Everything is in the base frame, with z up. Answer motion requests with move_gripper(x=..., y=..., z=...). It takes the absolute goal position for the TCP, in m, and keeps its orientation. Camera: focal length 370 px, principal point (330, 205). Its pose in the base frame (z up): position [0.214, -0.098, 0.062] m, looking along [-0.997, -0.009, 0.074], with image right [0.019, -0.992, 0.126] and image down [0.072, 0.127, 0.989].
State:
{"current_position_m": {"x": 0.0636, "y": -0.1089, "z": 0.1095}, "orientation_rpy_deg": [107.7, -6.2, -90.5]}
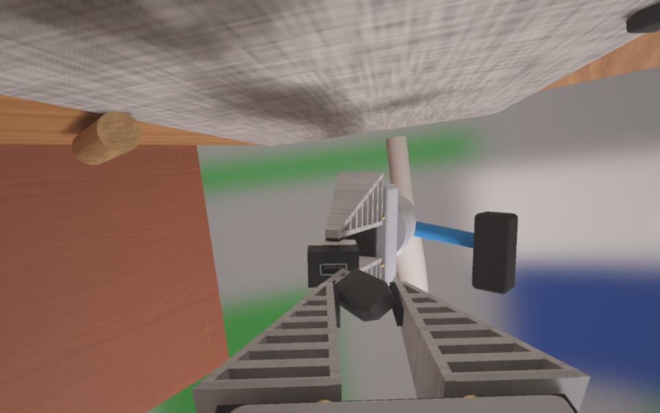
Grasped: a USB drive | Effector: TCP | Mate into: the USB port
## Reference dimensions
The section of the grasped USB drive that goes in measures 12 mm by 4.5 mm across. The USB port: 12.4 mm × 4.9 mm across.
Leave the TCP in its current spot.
move_gripper(x=0.0636, y=-0.1089, z=0.1095)
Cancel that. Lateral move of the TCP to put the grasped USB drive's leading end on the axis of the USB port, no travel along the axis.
move_gripper(x=0.0636, y=-0.1088, z=0.1095)
